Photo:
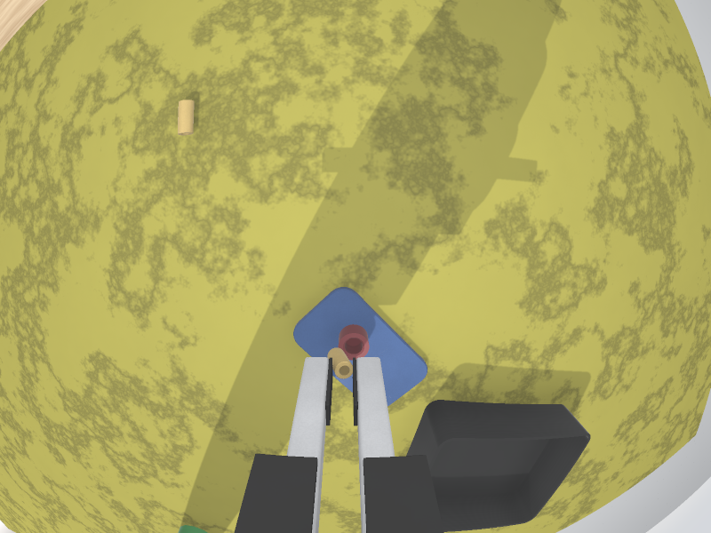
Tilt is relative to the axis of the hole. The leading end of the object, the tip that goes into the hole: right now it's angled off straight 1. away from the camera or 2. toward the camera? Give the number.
1
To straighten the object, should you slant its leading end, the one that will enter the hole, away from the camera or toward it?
toward
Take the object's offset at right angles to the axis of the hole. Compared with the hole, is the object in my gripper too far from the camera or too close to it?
It's too far from the camera.
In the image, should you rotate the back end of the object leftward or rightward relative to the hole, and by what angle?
Leftward, 14°
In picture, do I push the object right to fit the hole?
Yes
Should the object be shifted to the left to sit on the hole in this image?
No
